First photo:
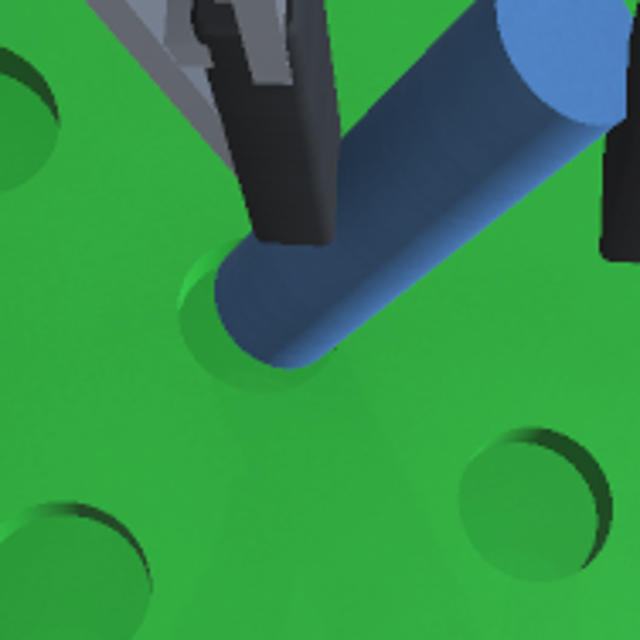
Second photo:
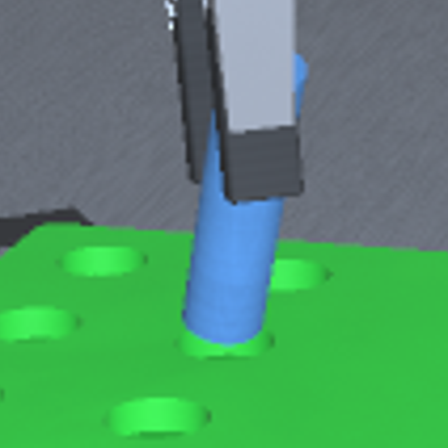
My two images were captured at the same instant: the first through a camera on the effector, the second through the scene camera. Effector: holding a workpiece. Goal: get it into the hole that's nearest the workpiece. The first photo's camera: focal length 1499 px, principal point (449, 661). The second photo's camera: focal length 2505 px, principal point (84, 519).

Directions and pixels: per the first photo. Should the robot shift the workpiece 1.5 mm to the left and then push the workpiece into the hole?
No. Tilt the workpiece's top 19.1 deg to the left and 7.4 deg toward the viewer, pivoting on its tip. Then make that move, and slide it straight in.
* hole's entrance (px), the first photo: (260, 314)
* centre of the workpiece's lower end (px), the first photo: (276, 304)
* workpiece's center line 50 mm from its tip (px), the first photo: (531, 74)
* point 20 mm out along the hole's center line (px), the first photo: (275, 241)
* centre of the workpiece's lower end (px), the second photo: (222, 318)
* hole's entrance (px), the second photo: (225, 341)
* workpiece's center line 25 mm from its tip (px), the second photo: (239, 210)
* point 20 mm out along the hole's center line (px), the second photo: (222, 240)
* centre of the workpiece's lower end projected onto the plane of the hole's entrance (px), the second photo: (223, 344)
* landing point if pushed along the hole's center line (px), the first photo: (272, 321)
